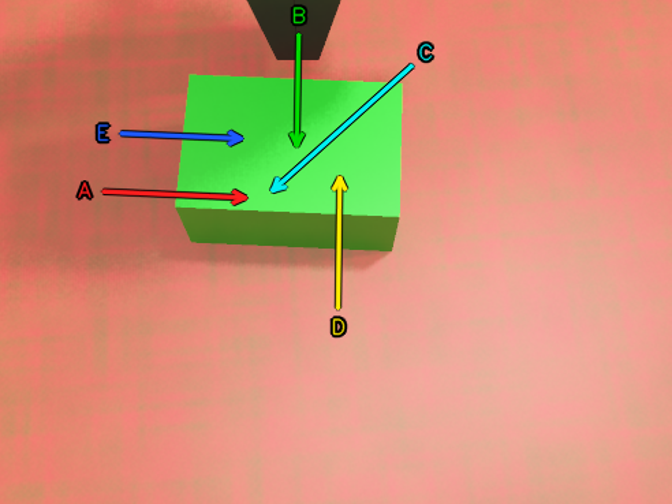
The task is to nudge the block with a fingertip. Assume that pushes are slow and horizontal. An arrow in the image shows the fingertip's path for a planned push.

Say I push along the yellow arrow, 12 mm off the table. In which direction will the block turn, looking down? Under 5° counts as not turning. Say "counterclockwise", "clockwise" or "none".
counterclockwise
